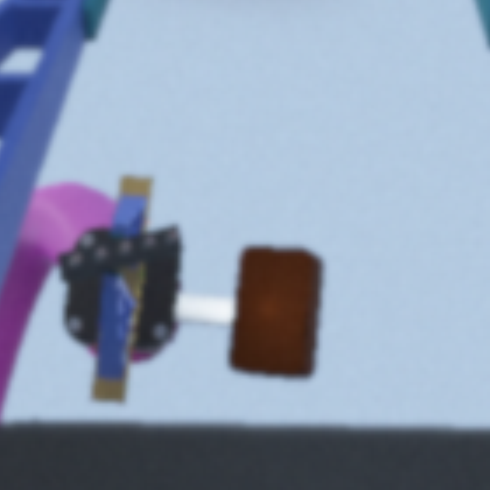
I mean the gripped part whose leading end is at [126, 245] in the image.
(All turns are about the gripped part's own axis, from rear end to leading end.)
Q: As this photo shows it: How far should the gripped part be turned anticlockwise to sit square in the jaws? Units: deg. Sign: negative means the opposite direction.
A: -19.4
